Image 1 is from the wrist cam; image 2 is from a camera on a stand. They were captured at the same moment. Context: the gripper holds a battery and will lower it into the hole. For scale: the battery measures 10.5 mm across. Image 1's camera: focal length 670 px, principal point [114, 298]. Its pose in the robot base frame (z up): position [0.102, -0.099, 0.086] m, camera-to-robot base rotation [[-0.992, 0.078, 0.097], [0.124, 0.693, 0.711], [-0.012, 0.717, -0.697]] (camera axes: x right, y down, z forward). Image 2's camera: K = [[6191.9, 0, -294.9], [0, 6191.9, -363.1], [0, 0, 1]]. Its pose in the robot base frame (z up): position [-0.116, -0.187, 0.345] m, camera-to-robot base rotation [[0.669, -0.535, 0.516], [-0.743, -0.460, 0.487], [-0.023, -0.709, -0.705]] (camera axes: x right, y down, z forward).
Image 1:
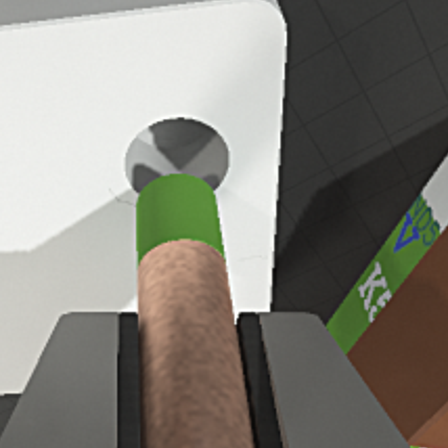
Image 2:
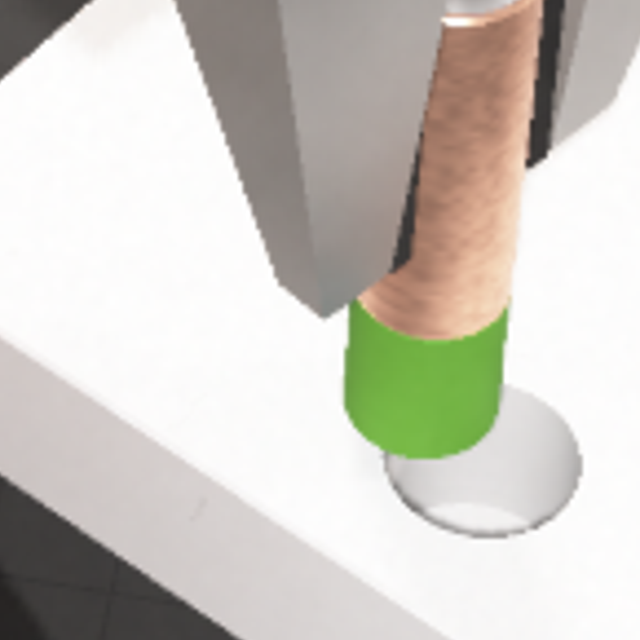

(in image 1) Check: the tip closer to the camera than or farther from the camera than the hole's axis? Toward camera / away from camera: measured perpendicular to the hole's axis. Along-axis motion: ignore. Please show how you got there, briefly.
Image 1: tip at [176, 205], hole at [176, 164]
Image 2: tip at [420, 400], hole at [482, 458]
Let g be the gap along the axis, d the offset away from image 1's camera, and s the offset to the right in image 1
s ≈ -0.5 mm
In image 1 it looks 5.2 mm out along the axis: 0.57 g + 0.82 d = 5.2
In image 2 it looks -4.5 mm across the axis (right is positive): -0.85 d - 0.52 s = -4.5
Solving: g = 1.1 mm, d = 5.6 mm
Final answer: farther
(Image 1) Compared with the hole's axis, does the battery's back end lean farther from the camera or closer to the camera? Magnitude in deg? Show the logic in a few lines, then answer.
Tip at [176, 205]
30 mm back along its center line: [191, 392]
If it were straight, that would be at [191, 392]
The difference has a component of 0.0 px farther from the camera
At about 5.99 px/mm, that's 0.0 / 5.99 = 0.0 mm
Its back end leans asin(0.0 / 30) = 0° that way
Final answer: 0 deg
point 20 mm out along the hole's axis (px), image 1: [186, 274]
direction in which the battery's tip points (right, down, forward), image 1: [0.01, -0.72, 0.70]
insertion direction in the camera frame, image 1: [0.01, -0.72, 0.70]
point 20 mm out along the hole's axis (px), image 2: [502, 266]
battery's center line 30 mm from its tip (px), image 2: [448, 105]
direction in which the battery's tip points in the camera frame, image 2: [0.02, 0.71, 0.71]
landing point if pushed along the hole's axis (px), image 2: [419, 410]
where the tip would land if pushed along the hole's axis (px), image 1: [175, 200]
